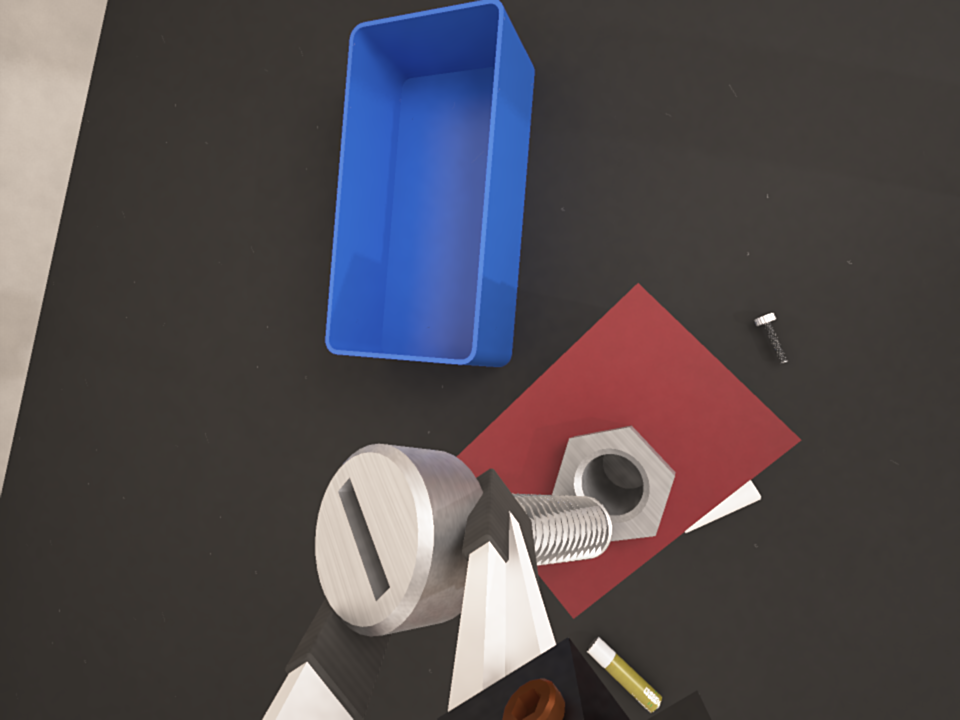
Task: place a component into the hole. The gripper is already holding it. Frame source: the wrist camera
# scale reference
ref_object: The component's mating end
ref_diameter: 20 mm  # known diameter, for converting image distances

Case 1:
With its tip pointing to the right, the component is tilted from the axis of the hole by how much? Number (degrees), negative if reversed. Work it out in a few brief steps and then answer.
Tip at (586, 527)
50 mm back along its center line: (487, 530)
If it were straight, that would be at (548, 579)
The difference has a component of 66.1 px to the left
At about 3.85 px/mm, that's 66.1 / 3.85 = 17.2 mm
Its rear end leans asin(17.2 / 50) = 20° that way, so its tip points to the right
Answer: 20
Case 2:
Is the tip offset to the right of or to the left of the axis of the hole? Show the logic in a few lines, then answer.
Tip at (586, 527), hole at (611, 485)
Gap along the axis ≈ 3.9 mm
Pushed straight in, it lands at (588, 524)
Its miss has a component of 22.9 px to the left
Scale that way ≈ 3.06 px/mm
Offset = 22.9 / 3.06 = 7.5 mm
Answer: left
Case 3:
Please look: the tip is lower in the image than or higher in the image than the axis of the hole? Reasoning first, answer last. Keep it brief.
Tip at (586, 527), hole at (611, 485)
Gap along the axis ≈ 3.9 mm
Pushed straight in, it lands at (588, 524)
Its miss has a component of 40.4 px toward the bottom of the picture
Scale that way ≈ 3.04 px/mm
Offset = 40.4 / 3.04 = 13.3 mm
Answer: lower
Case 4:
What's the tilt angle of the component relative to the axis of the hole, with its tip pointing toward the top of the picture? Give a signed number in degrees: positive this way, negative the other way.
-10
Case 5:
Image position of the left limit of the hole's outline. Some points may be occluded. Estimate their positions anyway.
(580, 483)
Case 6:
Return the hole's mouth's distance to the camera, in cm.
18.7 cm
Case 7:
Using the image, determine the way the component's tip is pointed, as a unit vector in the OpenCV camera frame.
[0.66, 0.20, 0.73]
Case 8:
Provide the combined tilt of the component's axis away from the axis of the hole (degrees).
23°
